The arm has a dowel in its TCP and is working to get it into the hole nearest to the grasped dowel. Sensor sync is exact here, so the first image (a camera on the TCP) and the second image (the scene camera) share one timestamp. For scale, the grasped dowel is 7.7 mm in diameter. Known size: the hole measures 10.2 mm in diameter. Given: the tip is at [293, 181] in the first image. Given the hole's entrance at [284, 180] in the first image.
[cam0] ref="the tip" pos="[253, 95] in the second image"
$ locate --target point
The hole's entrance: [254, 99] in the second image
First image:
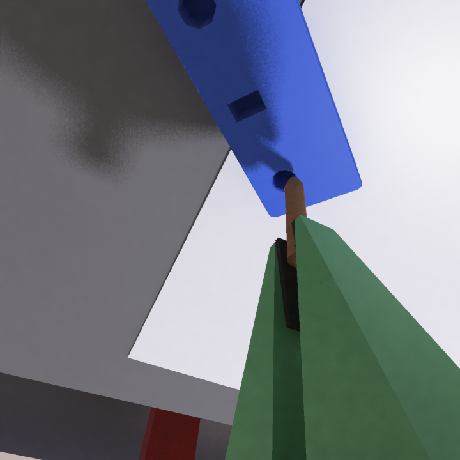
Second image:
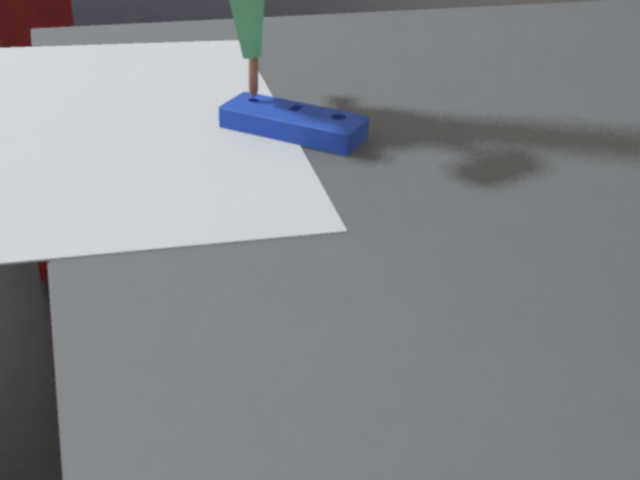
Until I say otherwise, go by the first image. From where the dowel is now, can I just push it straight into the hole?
No. Move the dowel 4 mm left and 3 mm farther from the camera. Then guide it straight in.

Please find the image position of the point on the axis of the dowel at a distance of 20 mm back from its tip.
[295, 210]

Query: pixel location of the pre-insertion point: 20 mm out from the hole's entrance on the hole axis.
[285, 208]

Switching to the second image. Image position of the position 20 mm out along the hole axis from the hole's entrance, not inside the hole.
[254, 75]

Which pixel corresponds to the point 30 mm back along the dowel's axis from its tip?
[253, 59]

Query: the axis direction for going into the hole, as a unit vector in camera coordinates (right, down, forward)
[-0.04, 0.87, 0.50]

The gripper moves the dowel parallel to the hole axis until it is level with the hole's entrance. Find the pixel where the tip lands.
[253, 101]

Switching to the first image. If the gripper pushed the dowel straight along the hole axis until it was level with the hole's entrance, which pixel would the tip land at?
[293, 174]

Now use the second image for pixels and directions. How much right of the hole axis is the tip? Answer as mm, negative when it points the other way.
-1

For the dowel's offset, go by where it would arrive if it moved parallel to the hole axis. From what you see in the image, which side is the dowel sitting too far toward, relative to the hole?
The left
